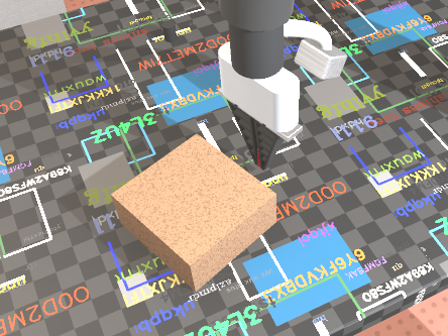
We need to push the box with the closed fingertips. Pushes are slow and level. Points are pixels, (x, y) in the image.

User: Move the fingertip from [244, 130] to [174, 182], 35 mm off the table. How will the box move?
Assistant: It slides, and turns counterclockwise by about 20° (seen from above).
